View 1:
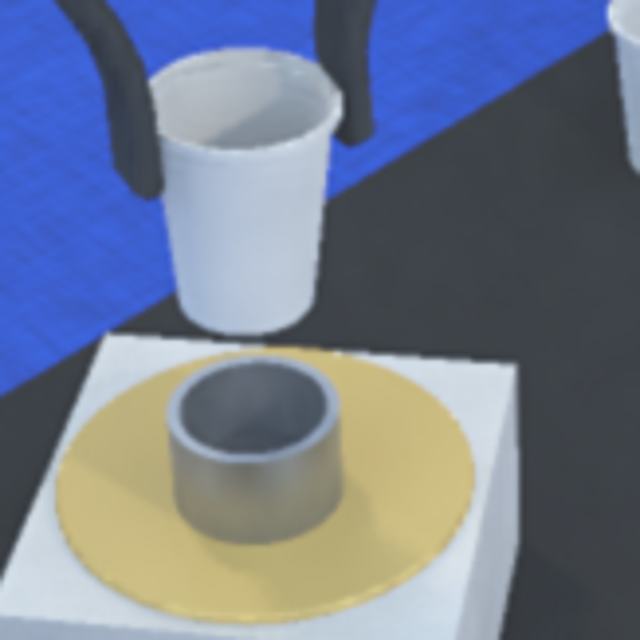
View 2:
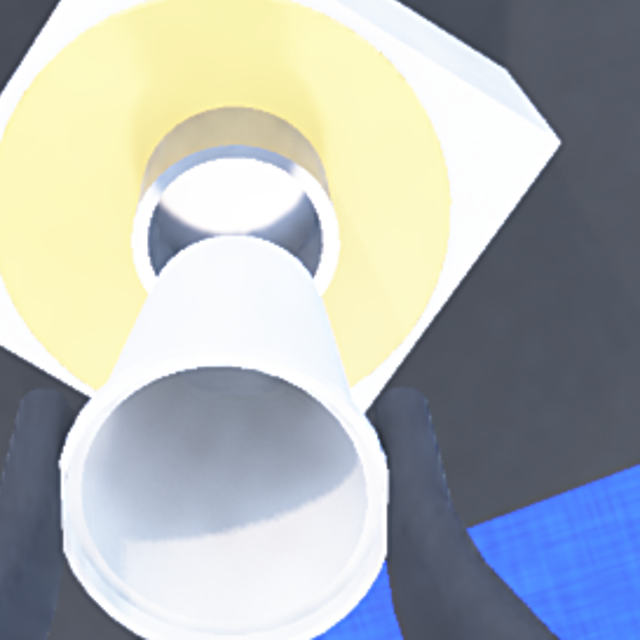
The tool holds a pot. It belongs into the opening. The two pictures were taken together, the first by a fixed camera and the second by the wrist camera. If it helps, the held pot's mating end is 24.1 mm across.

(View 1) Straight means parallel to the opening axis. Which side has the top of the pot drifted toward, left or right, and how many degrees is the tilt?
Right, 2.0°

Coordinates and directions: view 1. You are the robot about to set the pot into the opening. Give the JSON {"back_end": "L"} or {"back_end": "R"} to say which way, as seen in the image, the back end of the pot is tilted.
{"back_end": "R"}
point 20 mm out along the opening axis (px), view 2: (236, 302)
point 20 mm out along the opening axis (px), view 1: (246, 318)
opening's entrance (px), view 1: (253, 407)
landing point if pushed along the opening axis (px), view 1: (254, 408)
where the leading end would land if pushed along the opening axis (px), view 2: (234, 240)
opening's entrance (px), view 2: (235, 242)
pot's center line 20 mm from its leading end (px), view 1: (244, 201)
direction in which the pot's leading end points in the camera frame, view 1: [0.00, 0.89, 0.45]
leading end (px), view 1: (246, 295)
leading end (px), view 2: (235, 318)
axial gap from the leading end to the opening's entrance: 25 mm

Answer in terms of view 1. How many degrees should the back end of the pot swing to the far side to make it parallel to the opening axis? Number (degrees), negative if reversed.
-0.7

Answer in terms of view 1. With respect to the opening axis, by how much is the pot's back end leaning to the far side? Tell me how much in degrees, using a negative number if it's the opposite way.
0.7
